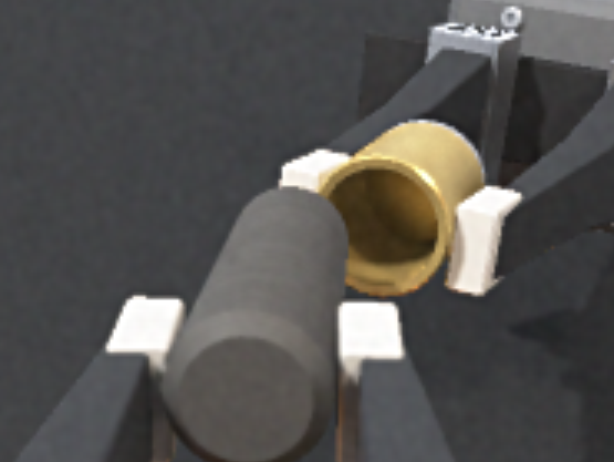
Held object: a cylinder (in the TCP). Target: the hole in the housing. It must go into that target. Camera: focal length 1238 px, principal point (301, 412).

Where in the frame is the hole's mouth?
(378, 228)
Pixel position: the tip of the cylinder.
(291, 241)
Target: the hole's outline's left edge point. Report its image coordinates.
(321, 223)
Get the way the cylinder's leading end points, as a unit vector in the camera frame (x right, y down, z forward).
[0.06, -0.35, 0.93]
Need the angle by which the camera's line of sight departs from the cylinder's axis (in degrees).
13
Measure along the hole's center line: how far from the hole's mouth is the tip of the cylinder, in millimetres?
9.7 mm
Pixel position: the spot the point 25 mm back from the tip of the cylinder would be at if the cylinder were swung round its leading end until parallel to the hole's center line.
(230, 291)
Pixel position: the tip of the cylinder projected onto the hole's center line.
(361, 244)
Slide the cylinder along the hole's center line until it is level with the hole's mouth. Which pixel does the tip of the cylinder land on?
(311, 224)
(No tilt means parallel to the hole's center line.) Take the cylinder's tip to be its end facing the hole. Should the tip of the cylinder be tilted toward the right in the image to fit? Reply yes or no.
yes
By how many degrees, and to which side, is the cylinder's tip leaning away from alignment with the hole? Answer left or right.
15 degrees, left
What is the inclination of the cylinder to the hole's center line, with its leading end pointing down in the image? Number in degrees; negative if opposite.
+3
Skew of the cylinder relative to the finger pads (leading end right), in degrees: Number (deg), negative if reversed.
+2
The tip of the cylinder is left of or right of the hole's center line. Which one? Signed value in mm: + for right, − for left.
-10.9
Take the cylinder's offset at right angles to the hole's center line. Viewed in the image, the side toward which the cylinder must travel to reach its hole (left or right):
Right
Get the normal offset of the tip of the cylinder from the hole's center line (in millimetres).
10.9
